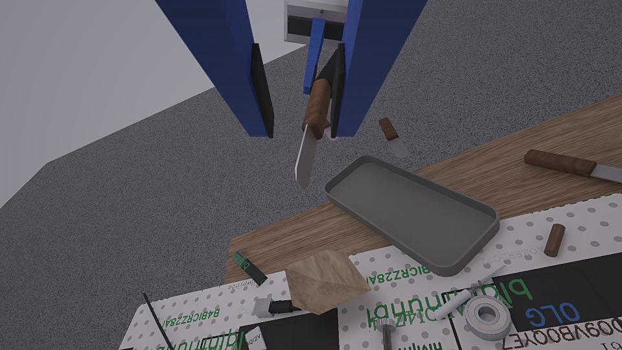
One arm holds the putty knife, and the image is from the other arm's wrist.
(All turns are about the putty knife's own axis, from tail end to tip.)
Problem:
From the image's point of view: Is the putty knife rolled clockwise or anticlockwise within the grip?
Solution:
Anticlockwise
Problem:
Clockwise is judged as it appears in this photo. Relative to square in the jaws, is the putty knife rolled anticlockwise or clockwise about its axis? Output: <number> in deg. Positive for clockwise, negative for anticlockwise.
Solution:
-28
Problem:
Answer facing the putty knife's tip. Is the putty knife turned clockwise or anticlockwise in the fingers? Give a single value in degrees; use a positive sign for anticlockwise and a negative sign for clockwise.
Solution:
28
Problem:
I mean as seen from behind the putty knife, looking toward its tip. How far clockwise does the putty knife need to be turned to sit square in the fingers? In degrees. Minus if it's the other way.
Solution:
-28
